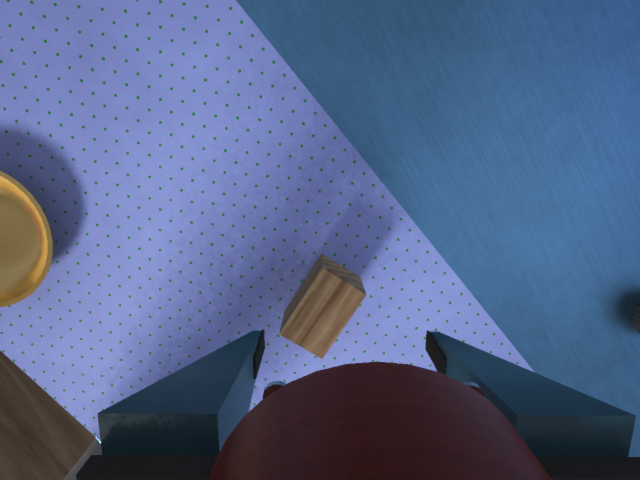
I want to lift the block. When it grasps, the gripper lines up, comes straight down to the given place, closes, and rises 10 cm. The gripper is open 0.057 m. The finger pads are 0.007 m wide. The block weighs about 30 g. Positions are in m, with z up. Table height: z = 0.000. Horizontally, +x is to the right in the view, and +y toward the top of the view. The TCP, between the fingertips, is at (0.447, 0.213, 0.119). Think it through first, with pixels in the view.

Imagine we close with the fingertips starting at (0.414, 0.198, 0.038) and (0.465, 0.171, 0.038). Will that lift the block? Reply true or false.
Open fingertips: (278, 299) and (366, 342)
Their height above the table: 0.038 m
Way in: clear.
Between the pads: nothing. They close 0.003 m short of it.
Answer: false
